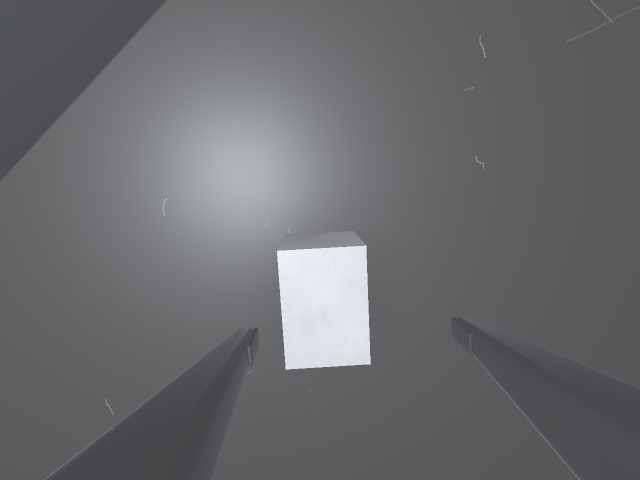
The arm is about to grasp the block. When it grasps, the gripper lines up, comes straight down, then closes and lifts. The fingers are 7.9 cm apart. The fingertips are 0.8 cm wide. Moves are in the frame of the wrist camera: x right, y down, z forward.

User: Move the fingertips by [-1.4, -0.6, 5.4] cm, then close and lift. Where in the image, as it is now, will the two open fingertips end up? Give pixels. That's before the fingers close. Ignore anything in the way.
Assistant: [249, 299] and [391, 292]

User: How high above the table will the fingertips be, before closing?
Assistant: 2.9 cm

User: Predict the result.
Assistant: It's held firmly, and lifts cleanly.

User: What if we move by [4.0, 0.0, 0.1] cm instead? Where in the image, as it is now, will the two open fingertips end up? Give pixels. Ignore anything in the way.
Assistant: [356, 335] and [547, 325]

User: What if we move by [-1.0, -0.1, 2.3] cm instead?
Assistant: [245, 322] and [412, 313]

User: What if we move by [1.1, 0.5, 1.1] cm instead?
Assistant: [287, 340] and [467, 330]

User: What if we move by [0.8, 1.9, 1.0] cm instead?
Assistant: [279, 375] and [460, 365]
